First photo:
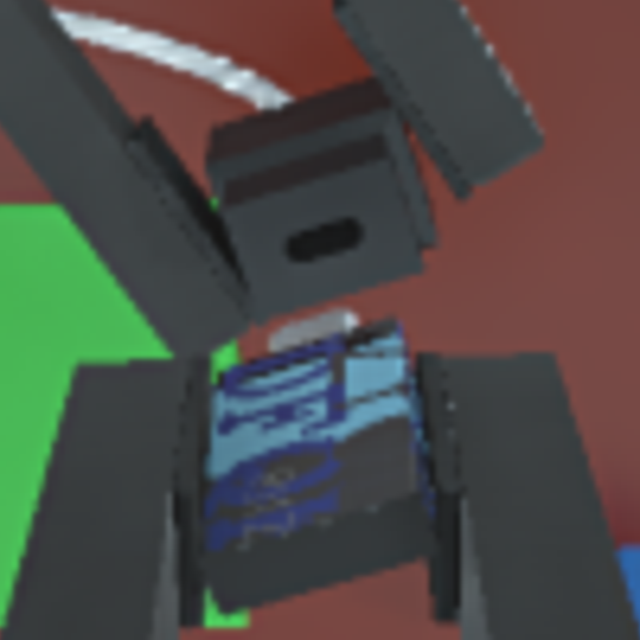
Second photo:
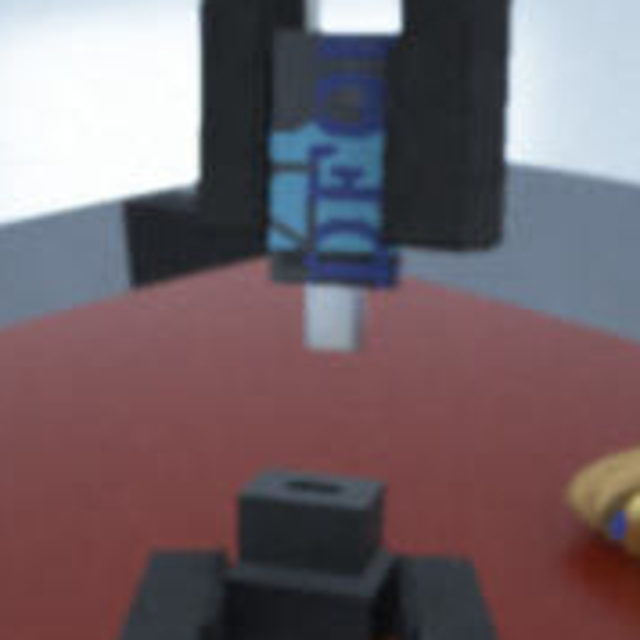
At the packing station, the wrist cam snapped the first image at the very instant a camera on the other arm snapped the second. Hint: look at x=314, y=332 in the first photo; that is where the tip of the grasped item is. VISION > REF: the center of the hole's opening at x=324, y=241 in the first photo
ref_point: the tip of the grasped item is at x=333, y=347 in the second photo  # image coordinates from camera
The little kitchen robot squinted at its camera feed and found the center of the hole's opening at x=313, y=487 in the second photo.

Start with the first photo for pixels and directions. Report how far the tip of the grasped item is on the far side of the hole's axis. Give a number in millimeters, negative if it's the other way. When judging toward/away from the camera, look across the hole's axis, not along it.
1.8
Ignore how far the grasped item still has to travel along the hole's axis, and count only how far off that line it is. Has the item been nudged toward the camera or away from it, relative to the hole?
Away from it
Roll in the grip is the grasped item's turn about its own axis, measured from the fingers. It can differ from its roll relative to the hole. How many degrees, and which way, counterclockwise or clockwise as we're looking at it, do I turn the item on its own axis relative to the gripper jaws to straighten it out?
18 degrees clockwise
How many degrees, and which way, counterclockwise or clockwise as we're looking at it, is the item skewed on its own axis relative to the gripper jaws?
18 degrees counterclockwise
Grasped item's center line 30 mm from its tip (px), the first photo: x=317, y=520
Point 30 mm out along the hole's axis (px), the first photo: x=328, y=385
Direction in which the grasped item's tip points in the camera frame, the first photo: [0.04, -0.46, 0.89]
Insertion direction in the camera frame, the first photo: [0.04, -0.46, 0.89]
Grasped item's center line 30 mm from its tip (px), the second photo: x=341, y=72
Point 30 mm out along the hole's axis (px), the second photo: x=320, y=218
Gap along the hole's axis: 15.8 mm
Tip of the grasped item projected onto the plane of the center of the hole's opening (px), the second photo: x=328, y=484
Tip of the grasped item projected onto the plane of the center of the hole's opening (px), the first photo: x=313, y=261
